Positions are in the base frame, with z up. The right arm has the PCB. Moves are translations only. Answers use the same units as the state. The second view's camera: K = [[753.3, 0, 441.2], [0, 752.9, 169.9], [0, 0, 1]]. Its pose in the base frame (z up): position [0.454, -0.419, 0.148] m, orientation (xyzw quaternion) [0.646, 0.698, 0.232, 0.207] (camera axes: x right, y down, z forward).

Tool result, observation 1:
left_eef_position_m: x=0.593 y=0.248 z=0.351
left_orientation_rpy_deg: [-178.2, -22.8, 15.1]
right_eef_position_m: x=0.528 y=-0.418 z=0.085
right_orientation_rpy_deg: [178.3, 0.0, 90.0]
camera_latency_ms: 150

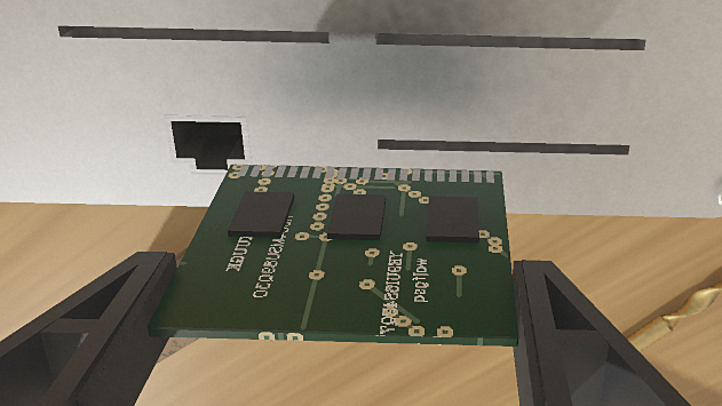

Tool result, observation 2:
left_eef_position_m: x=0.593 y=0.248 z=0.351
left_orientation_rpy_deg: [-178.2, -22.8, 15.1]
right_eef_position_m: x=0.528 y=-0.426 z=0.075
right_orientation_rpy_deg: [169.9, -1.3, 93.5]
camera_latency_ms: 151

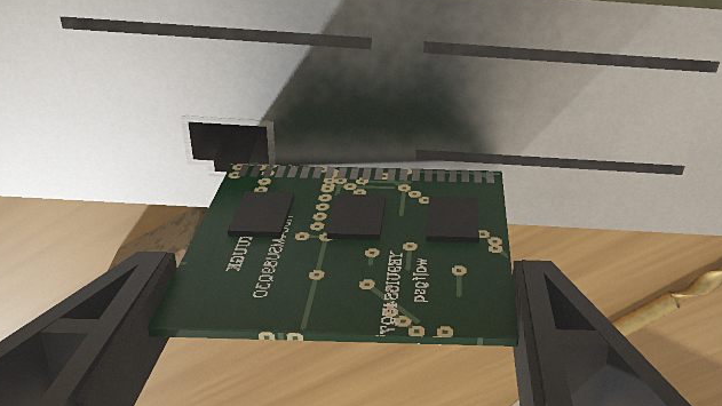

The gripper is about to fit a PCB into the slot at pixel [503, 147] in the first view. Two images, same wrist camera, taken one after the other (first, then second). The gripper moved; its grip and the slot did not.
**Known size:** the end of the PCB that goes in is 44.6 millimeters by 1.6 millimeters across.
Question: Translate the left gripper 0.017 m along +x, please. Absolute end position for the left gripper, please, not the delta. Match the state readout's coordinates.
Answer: x=0.610 y=0.248 z=0.351
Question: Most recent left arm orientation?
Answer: [-178.2, -22.8, 15.1]
